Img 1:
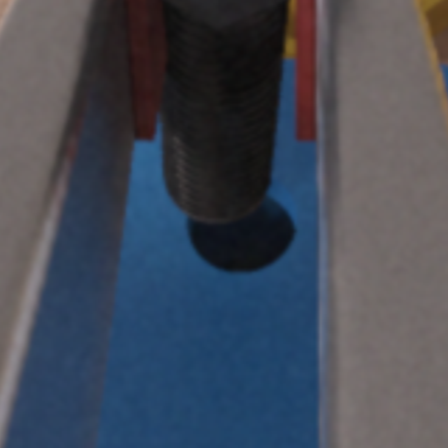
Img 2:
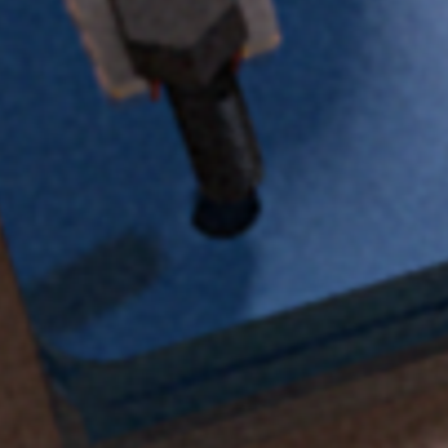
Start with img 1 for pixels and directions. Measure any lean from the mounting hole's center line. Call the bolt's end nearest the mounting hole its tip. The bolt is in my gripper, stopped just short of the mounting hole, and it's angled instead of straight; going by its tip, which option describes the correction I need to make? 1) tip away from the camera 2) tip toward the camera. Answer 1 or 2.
2
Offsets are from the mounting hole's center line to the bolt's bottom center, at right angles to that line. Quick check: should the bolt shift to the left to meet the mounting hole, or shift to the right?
It should shift to the right.
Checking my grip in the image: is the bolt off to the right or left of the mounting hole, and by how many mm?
Left, 2.2 mm
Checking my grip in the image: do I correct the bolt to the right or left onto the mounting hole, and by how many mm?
Right, 2.2 mm
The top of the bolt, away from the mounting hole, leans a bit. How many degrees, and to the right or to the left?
3° to the right
